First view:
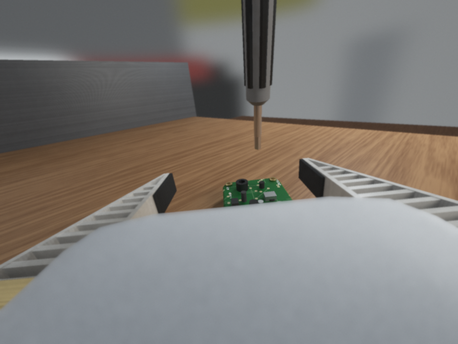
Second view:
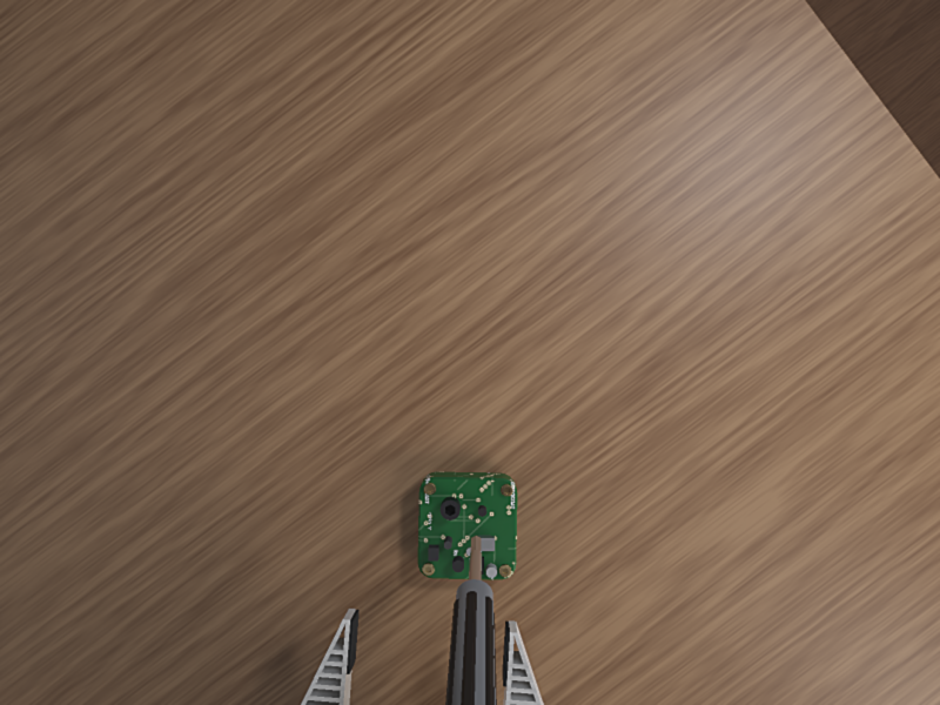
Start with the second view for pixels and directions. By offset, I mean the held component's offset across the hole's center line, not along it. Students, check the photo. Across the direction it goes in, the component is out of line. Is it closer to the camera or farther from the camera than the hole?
Farther

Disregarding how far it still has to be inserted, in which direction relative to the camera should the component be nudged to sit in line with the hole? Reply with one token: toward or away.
toward

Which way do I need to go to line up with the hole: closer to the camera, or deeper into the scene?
Closer to the camera.

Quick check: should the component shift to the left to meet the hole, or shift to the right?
It should shift to the left.

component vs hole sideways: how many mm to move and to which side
12 mm, left

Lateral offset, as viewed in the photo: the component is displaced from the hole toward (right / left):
Right

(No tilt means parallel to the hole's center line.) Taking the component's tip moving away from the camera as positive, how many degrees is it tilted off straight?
-15°
